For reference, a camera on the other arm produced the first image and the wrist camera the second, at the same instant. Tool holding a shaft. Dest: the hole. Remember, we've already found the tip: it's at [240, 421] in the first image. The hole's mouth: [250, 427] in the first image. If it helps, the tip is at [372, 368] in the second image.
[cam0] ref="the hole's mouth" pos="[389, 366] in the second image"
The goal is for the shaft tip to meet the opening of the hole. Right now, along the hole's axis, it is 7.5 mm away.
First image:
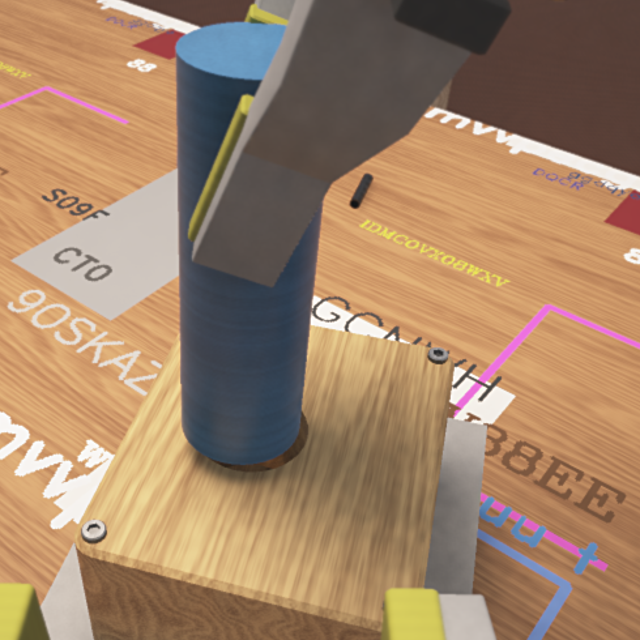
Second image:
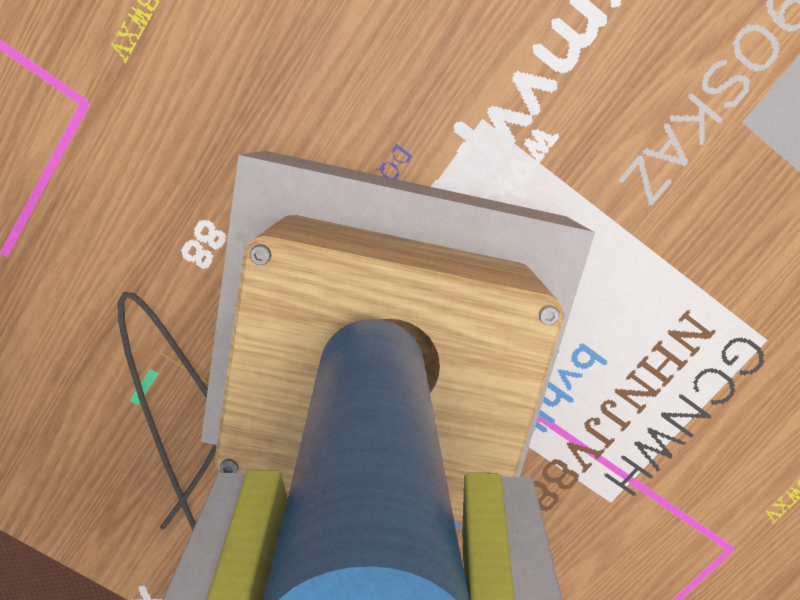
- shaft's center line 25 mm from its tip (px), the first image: [243, 347]
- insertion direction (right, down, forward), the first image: [-0.02, 0.75, 0.66]
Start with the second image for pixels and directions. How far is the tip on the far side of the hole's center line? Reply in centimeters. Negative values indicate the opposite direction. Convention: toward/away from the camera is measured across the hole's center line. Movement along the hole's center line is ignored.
-0.2
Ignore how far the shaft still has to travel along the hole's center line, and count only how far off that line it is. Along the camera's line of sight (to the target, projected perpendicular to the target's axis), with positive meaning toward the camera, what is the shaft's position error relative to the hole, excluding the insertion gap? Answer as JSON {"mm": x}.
{"mm": 2}
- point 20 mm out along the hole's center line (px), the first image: [252, 374]
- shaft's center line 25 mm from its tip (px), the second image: [371, 408]
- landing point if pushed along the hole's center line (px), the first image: [240, 440]
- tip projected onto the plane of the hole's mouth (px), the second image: [373, 358]
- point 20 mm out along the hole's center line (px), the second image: [387, 394]
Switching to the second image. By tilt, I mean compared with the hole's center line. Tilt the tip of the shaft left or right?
Right
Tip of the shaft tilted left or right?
Left
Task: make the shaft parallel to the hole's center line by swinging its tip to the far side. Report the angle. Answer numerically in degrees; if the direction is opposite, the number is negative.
1
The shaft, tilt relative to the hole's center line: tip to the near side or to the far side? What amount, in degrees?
1° to the near side
